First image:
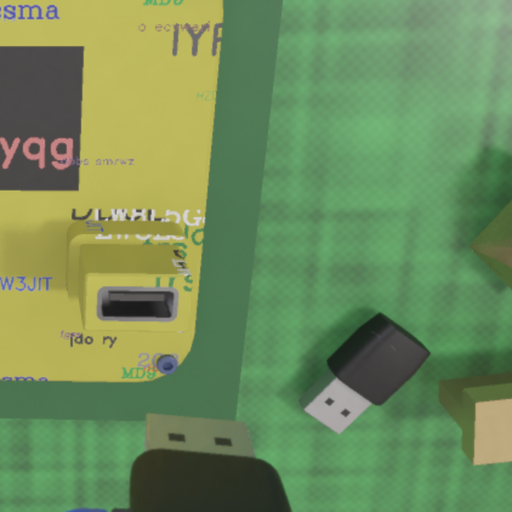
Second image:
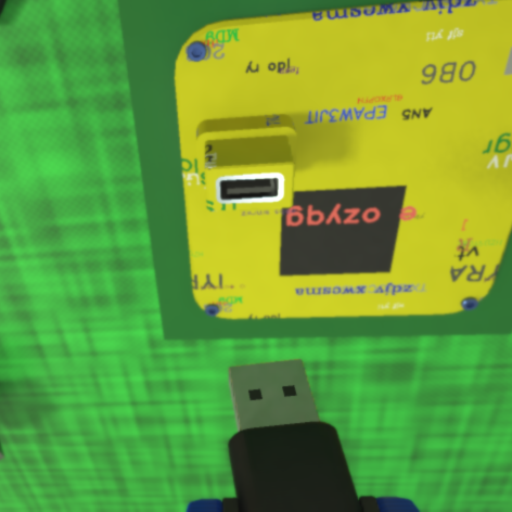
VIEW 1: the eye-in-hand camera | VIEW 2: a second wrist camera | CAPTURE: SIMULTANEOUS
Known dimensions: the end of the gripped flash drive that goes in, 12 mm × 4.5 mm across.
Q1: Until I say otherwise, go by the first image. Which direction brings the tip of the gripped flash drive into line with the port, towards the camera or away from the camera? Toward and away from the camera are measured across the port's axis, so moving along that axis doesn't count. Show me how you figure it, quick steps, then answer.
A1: The first image: tip at [194, 433], port at [137, 304]
The second image: tip at [264, 369], port at [249, 188]
Let g be the gap along the axis, d the offset away from the first image's camera, and s the offset to the right in the first image
s ≈ 2.4 mm
In the first image it looks 16.9 mm out along the axis: 0.49 g + 0.87 d - 0.01 s = 16.9
In the second image it looks 29.8 mm out along the axis: 0.53 g - 0.82 d + 0.19 s = 29.8
Solving: g = 45.7 mm, d = -6.3 mm
Answer: away
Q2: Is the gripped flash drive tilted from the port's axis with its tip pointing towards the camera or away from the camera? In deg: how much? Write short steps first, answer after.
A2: If it were straight, the gripped flash drive would be seen about 38° from end-on
It's seen about 28° from end-on
Its back end leans 38 - 28 = 10° towards the camera, so its tip points away from the camera
Answer: 10° away
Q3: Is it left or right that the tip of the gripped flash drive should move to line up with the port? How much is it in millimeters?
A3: 2.4 mm left
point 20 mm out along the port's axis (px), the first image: [155, 366]
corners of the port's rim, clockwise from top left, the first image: [102, 290], [174, 291], [172, 317], [100, 316]
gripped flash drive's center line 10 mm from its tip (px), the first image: [202, 477]
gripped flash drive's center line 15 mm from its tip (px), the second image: [285, 456]
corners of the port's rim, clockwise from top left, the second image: [219, 180], [279, 176], [278, 197], [220, 200]
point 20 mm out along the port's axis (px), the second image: [255, 243]
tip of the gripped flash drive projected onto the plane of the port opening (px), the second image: [248, 213]
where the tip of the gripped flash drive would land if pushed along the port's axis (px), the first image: [141, 270]
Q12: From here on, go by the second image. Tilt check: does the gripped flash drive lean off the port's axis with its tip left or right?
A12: left
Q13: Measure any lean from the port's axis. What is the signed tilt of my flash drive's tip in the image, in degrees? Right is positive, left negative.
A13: -7°
